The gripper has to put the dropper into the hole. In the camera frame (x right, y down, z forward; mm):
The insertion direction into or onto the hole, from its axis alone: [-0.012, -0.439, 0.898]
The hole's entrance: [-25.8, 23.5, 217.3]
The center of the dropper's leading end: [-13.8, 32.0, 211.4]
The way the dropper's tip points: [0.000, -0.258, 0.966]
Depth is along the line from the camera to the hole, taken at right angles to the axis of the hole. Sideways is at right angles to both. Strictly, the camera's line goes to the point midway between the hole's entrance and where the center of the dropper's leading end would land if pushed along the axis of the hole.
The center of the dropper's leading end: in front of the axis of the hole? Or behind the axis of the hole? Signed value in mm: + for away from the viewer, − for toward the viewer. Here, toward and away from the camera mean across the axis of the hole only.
+3.3
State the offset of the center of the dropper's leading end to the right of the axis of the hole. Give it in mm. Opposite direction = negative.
+12.5
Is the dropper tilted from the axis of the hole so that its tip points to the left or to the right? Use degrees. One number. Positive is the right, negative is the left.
+2
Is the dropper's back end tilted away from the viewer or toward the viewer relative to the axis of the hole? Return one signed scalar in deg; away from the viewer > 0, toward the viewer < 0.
-11
